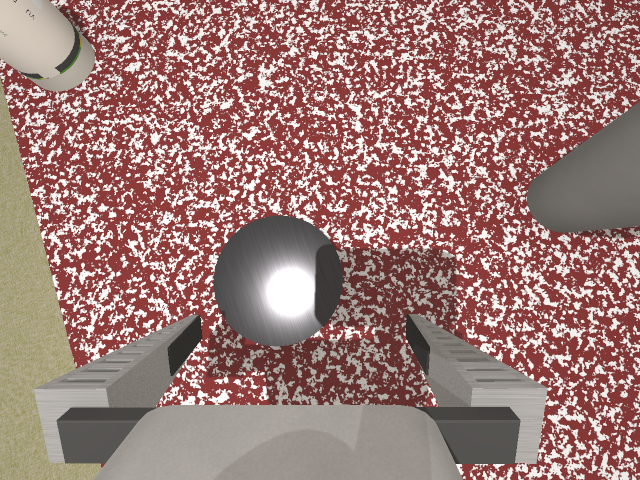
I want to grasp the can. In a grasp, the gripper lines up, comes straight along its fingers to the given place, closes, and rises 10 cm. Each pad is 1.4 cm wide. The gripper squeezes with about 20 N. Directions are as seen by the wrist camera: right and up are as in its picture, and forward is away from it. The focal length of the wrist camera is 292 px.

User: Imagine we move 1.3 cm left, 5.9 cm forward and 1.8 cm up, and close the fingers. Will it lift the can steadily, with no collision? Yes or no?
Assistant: Yes
